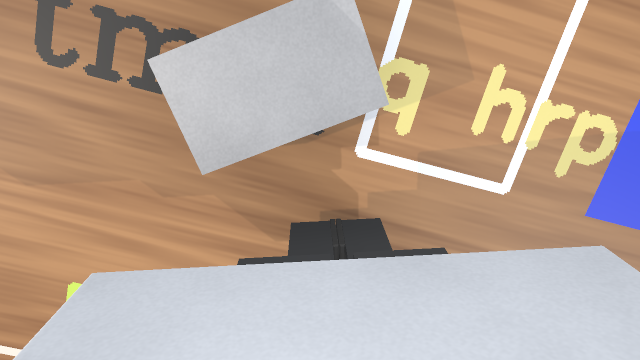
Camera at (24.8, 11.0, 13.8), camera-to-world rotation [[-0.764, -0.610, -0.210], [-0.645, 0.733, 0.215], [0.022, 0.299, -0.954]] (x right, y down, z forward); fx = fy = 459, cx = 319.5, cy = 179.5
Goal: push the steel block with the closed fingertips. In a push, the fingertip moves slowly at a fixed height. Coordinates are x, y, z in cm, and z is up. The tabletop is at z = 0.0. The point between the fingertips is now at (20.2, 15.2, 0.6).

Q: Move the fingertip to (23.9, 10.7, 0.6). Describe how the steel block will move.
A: It slides, and turns counterclockwise by about 35° (seen from above).

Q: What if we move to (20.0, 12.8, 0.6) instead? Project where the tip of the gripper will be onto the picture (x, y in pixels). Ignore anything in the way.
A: (391, 188)

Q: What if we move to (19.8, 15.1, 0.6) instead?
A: (348, 243)
